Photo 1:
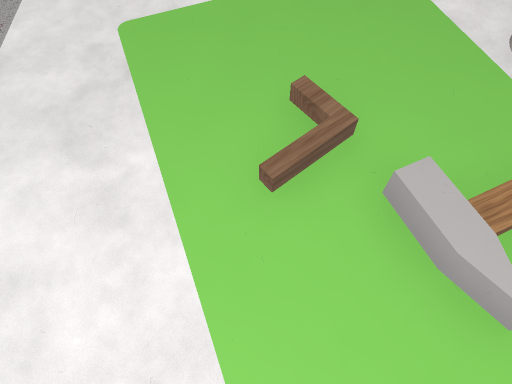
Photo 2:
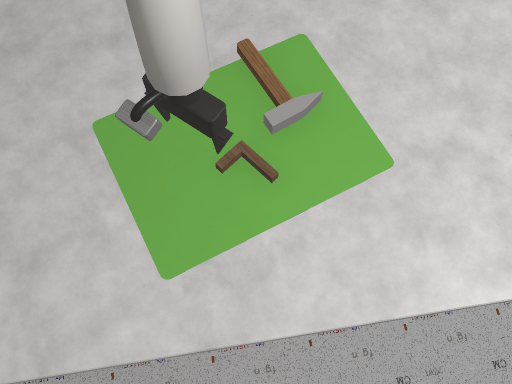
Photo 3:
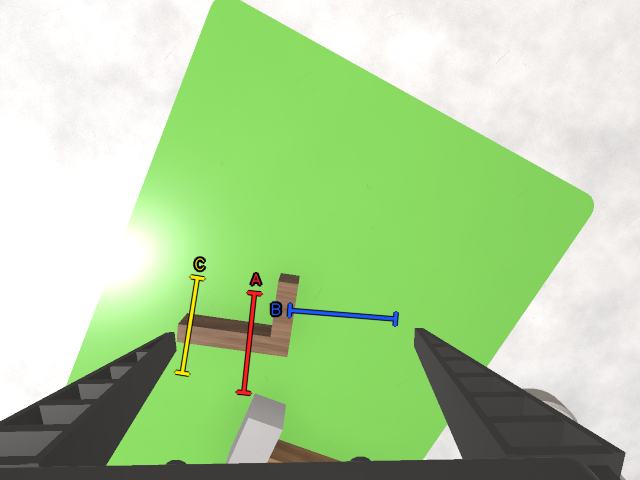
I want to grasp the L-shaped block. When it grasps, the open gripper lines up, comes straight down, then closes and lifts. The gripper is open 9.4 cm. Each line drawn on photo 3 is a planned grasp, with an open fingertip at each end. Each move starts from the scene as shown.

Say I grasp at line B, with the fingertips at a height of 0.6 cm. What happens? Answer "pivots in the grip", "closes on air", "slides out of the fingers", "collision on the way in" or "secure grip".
collision on the way in

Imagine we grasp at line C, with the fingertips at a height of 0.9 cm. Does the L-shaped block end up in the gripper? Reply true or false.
true
